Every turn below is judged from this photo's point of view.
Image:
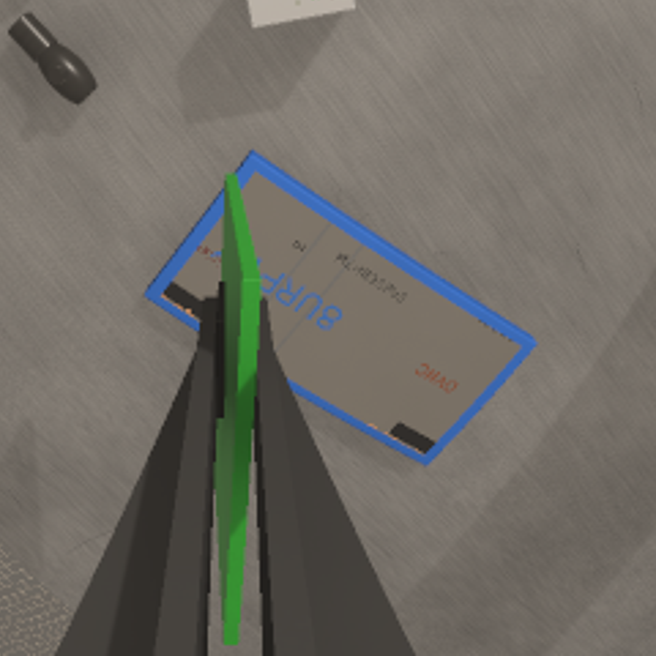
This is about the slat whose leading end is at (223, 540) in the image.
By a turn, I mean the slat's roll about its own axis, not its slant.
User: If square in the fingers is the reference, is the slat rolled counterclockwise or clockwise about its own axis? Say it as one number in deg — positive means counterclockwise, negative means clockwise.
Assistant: 3
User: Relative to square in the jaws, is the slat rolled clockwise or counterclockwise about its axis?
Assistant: Counterclockwise
